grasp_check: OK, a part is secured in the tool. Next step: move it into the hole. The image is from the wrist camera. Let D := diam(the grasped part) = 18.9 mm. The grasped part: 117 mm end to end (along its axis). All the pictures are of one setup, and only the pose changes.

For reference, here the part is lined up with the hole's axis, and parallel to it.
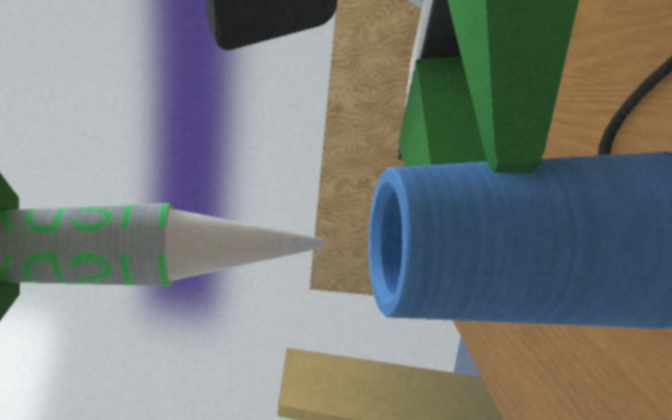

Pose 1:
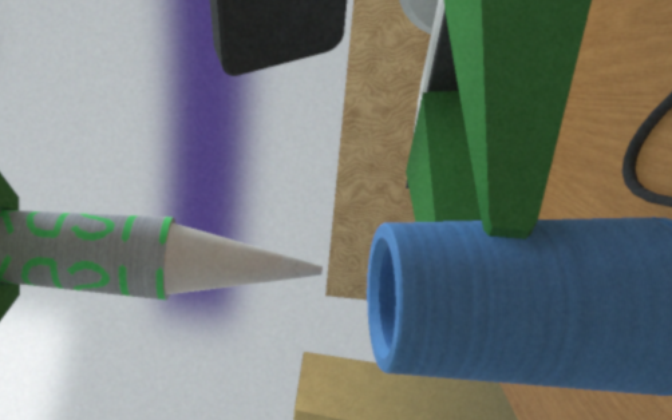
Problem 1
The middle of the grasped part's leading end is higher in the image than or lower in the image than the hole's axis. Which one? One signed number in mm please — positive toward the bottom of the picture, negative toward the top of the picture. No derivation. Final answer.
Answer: -5

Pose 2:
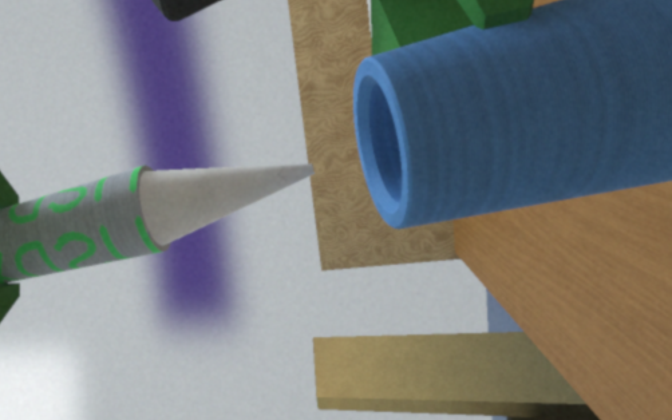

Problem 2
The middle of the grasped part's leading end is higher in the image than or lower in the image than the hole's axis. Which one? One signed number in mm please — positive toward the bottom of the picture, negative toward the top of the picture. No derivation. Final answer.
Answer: 1

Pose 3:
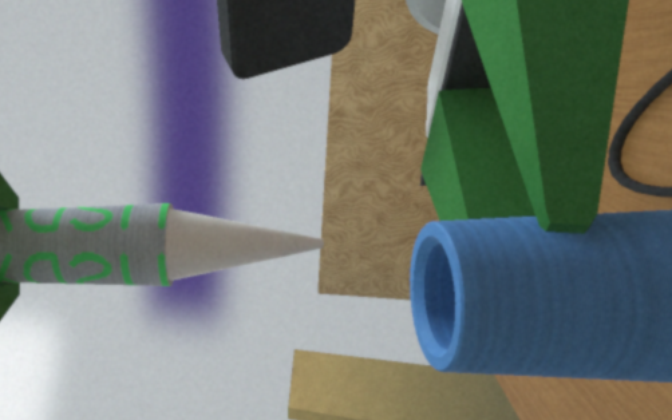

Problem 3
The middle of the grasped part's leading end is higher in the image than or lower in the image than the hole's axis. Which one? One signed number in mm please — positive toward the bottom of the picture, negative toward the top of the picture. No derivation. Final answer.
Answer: -11

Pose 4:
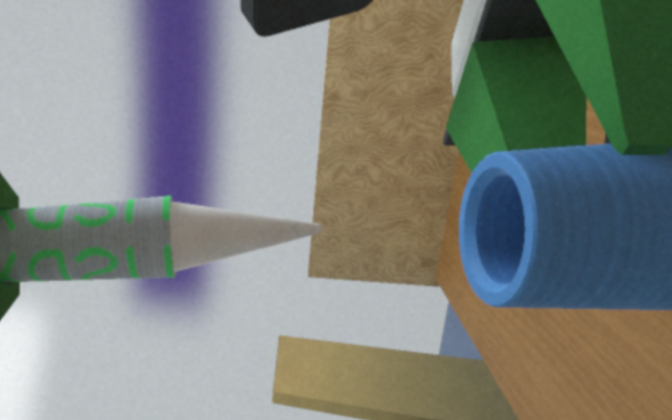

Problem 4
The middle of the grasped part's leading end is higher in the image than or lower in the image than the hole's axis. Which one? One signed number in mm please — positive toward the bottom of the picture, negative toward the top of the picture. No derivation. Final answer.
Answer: -1

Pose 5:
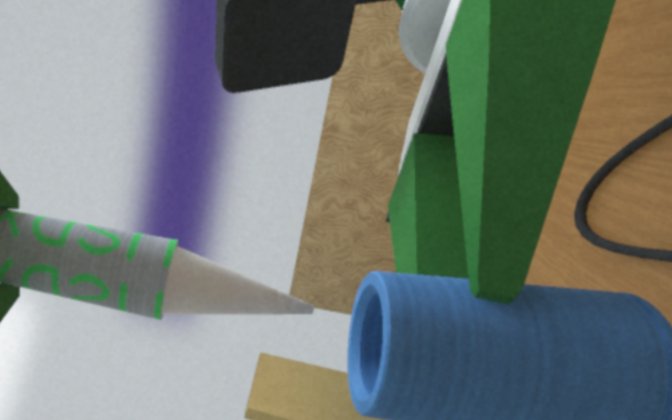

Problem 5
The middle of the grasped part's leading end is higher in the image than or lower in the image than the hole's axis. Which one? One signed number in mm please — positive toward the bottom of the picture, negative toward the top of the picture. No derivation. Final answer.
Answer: -5

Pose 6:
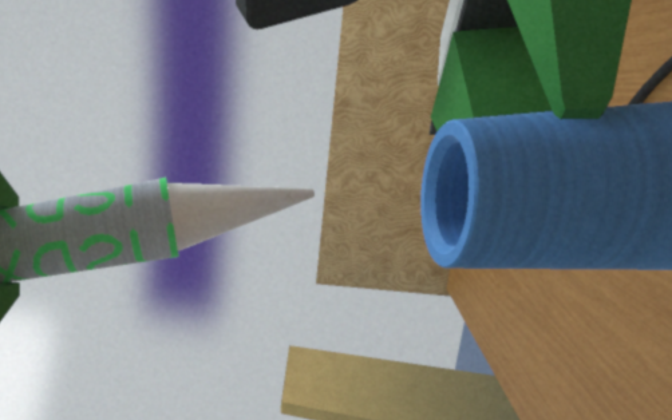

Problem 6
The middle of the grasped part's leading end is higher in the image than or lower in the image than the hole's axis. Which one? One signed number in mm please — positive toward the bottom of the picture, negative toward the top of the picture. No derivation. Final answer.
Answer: -2

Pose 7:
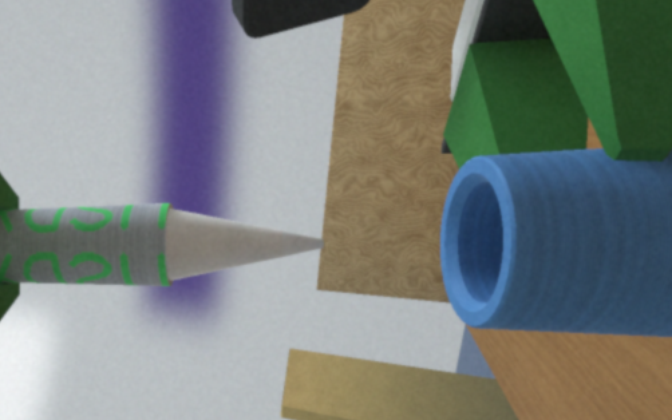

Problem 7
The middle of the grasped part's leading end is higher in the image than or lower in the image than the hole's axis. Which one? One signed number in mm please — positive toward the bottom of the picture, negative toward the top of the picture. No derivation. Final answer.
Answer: 0
